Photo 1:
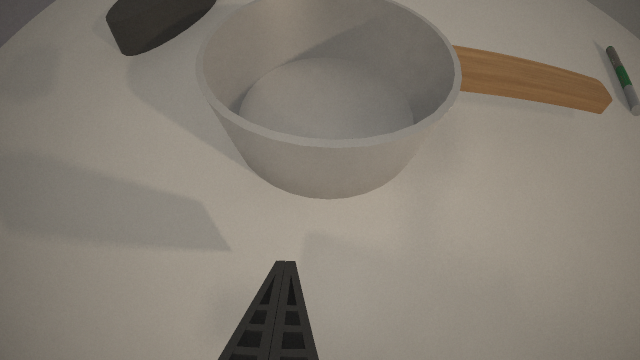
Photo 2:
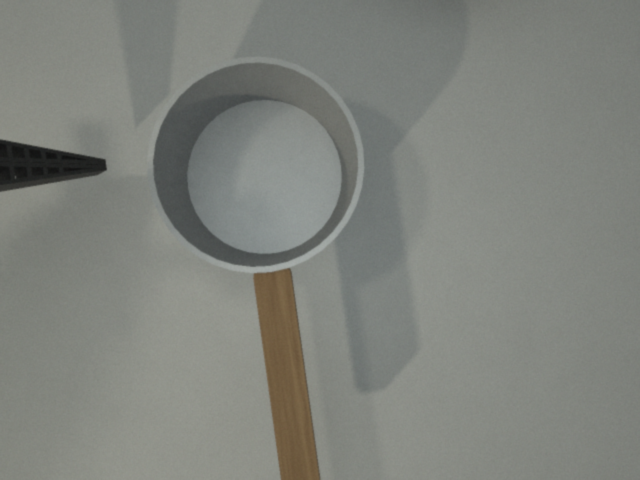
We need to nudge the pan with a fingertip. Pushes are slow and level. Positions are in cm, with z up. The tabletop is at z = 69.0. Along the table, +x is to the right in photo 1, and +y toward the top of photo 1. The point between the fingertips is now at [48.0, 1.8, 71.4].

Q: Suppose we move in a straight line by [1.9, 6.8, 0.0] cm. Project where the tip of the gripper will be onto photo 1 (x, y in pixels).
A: [335, 130]

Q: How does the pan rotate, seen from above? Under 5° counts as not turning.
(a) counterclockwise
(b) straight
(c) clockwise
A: b
